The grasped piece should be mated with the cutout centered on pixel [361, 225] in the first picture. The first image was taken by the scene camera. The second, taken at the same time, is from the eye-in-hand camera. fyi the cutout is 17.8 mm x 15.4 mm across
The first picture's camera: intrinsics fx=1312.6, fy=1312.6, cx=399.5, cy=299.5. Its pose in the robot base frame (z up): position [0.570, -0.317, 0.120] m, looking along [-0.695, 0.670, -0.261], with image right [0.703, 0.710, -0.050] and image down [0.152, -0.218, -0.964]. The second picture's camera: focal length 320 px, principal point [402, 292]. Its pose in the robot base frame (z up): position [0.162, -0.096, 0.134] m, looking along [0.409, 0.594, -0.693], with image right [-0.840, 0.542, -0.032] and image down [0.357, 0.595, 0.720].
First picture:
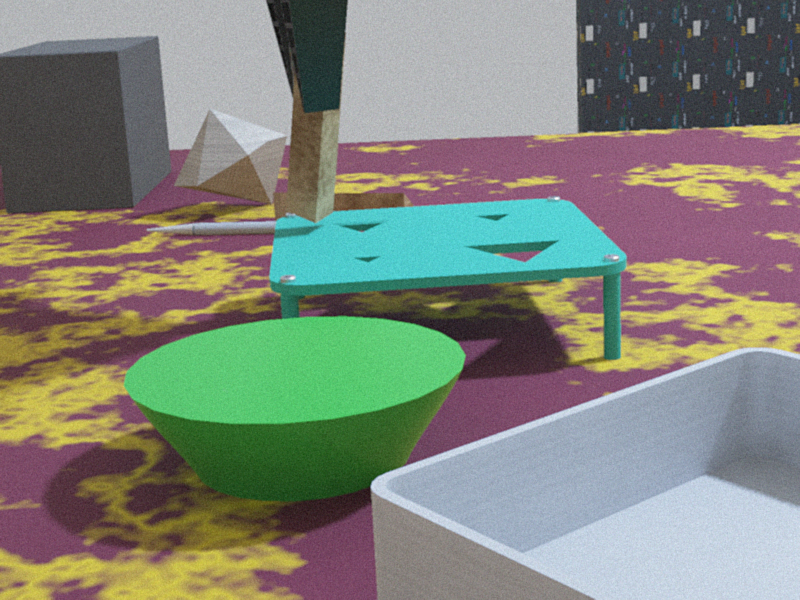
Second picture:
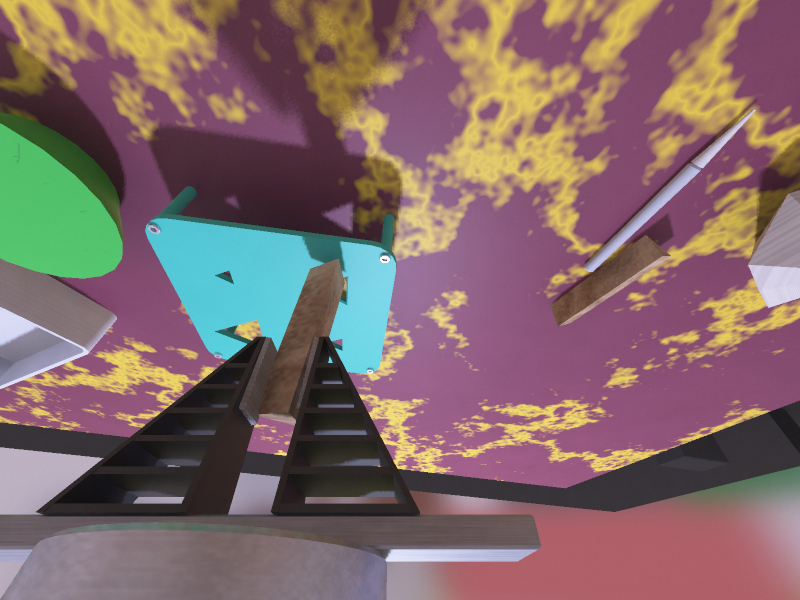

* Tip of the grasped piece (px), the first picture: [311, 215]

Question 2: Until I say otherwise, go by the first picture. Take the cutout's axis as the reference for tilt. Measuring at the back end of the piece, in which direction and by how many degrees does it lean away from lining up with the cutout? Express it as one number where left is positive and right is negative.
-8°

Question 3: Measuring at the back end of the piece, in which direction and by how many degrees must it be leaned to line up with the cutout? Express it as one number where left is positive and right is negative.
+8°
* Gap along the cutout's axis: 4 mm
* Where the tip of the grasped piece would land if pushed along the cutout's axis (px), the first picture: [312, 228]

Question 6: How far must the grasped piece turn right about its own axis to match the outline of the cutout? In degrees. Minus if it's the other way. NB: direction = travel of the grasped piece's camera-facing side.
-8
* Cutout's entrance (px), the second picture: [335, 289]
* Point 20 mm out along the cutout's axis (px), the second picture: [327, 323]
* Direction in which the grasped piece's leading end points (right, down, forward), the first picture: [-0.09, 0.94, 0.32]
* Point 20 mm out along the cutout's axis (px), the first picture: [357, 166]

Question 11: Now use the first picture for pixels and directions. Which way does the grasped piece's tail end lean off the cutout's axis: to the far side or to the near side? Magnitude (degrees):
4° to the near side

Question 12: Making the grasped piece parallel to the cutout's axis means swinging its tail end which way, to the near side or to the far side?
Far side

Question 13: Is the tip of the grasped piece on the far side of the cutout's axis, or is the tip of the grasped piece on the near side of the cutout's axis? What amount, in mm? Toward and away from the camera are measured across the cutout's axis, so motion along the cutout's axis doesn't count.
1 mm to the near side
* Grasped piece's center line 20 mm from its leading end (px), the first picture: [315, 157]
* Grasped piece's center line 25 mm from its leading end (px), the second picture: [314, 320]
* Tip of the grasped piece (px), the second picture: [331, 270]
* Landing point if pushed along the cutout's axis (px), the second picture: [333, 263]

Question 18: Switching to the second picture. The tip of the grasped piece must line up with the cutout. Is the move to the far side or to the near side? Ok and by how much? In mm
16 mm to the far side

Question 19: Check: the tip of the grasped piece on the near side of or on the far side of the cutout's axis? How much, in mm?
16 mm to the near side
